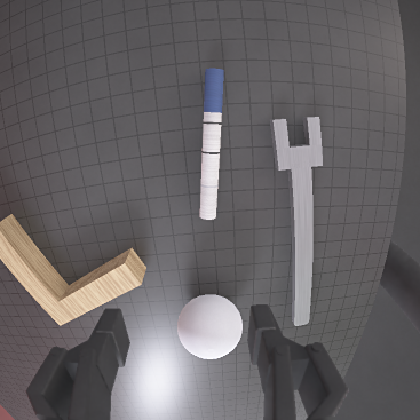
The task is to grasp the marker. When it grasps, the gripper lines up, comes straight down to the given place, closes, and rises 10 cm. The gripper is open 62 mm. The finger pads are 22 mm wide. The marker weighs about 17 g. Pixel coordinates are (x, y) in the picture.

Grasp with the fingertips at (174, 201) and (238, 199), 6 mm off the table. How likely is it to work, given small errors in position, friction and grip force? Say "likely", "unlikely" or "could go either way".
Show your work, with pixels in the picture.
Way in: clear.
The fingers overlap it by 10 mm from their tips.
Width at the pads: 17 mm
Once gripped, the pads press on it head-on.
Weight: about 17 g
Center of mass: (211, 144), 54 mm horizontally from the middle of where it's gripped
The pads can hold that.
Answer: likely
